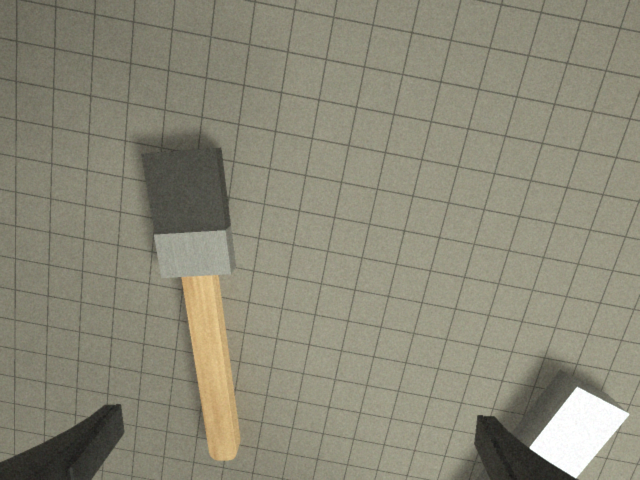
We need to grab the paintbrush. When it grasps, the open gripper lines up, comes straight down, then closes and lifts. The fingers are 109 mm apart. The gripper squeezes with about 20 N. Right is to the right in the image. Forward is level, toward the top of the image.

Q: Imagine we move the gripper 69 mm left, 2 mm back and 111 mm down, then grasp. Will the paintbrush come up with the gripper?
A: No.
